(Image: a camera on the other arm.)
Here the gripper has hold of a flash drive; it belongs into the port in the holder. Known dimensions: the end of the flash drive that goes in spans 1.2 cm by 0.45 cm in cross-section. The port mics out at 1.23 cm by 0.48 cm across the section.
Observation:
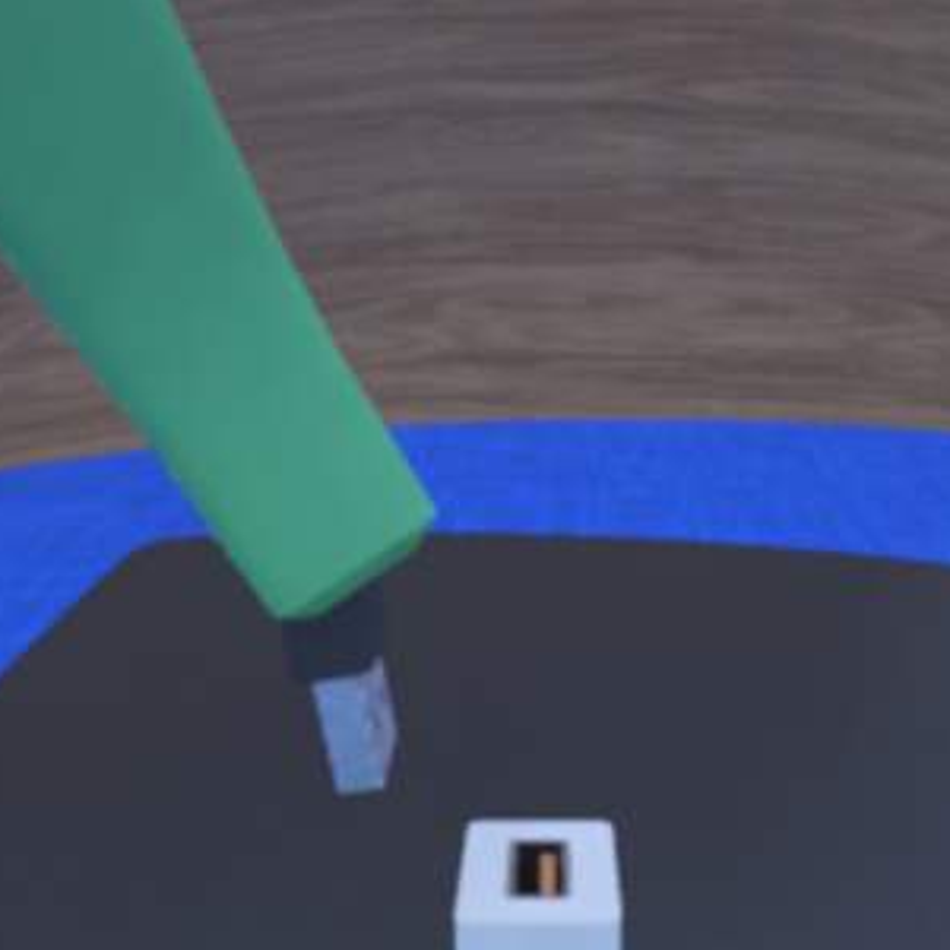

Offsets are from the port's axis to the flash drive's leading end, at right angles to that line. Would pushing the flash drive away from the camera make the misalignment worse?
Yes
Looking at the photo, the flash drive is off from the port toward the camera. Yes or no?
No
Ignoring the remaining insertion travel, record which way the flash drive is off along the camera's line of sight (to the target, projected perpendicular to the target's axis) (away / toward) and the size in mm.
Away, 4.2 mm
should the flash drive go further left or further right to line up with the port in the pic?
further right
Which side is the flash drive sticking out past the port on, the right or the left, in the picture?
left
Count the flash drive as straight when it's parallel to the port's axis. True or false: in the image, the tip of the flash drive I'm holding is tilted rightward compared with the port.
True
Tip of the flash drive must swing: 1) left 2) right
1
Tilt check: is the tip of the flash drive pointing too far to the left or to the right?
right
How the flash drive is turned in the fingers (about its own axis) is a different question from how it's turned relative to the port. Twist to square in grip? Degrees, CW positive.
-22°
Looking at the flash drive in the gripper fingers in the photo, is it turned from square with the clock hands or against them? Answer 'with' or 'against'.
with
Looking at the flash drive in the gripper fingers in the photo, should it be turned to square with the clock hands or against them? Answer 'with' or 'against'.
against
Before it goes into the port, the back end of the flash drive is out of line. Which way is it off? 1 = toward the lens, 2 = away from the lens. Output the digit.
1
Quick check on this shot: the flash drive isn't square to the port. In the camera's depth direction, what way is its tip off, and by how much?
Away from the camera, 5°
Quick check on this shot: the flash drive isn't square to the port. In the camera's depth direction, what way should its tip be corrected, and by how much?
Toward the camera, 5°
